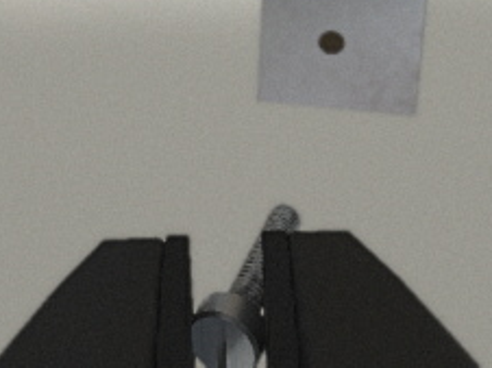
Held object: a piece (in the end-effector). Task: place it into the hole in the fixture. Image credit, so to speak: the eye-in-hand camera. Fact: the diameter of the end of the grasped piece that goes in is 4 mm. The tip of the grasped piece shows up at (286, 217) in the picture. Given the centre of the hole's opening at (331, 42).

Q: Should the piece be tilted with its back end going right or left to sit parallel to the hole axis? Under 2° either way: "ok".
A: right
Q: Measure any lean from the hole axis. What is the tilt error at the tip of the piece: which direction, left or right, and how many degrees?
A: Right, 14°
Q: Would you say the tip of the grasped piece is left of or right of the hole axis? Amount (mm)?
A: left, 4.1 mm
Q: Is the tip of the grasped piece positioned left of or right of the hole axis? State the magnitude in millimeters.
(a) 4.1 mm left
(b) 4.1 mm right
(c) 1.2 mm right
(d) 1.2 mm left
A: a
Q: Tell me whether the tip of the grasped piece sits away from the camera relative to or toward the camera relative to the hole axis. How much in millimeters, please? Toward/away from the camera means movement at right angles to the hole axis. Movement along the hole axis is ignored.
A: away, 1.3 mm
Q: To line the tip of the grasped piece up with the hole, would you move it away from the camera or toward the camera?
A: toward
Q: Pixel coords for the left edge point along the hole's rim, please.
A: (318, 41)
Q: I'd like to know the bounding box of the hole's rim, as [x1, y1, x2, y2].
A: [318, 30, 344, 54]
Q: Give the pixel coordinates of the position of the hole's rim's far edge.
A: (330, 54)
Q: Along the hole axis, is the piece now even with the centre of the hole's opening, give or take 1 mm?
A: no
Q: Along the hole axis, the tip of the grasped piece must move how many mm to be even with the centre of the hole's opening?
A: 42.2 mm
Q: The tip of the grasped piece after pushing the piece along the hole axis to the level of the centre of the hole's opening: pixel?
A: (305, 47)
